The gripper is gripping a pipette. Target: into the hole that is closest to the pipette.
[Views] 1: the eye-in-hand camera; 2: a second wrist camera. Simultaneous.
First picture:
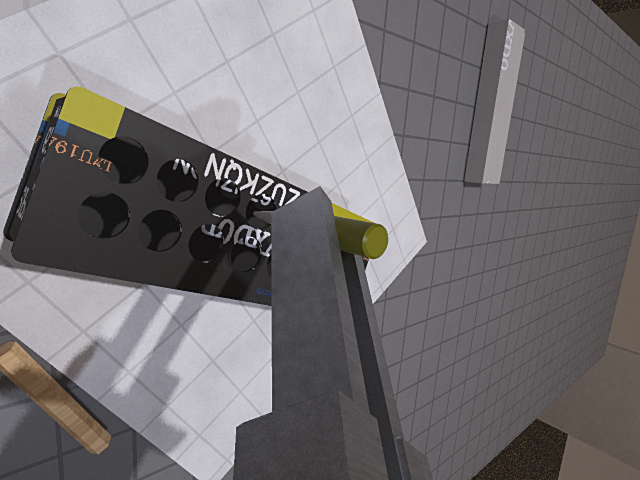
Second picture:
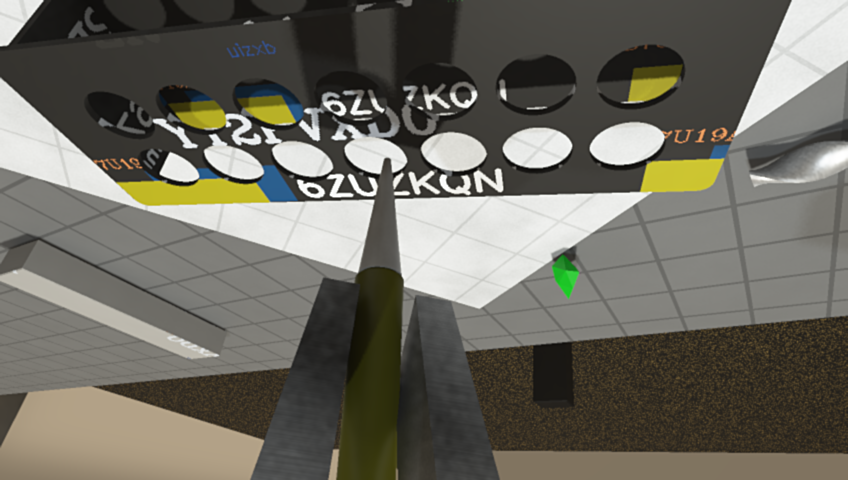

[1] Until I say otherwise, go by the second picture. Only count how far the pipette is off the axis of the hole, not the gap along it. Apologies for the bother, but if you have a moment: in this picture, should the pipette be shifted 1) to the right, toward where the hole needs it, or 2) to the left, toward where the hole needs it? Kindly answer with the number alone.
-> 2
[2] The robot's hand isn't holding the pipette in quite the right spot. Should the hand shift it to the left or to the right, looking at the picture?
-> It should shift it to the left.
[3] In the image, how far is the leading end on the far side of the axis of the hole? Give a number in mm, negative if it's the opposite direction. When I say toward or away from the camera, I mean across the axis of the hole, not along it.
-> -3.6
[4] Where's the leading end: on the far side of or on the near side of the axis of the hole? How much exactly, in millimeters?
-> 3.6 mm to the near side
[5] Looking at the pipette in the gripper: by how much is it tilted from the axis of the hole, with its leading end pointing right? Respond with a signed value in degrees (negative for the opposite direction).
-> -5
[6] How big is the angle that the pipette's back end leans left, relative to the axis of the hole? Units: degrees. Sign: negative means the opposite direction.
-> -5
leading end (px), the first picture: x=255, y=213
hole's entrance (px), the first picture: x=261, y=211
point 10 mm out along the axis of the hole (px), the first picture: x=272, y=214
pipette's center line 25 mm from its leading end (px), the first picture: x=280, y=219
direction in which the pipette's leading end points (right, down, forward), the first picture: [-0.59, -0.16, 0.79]
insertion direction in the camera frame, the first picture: [-0.65, -0.20, 0.73]
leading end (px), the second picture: x=387, y=159
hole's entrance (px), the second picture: x=375, y=159
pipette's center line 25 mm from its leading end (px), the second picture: x=382, y=233
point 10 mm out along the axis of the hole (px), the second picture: x=369, y=186
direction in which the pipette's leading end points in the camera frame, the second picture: [0.01, -0.85, 0.52]
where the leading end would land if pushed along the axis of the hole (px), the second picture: x=388, y=154
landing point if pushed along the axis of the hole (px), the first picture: x=253, y=212
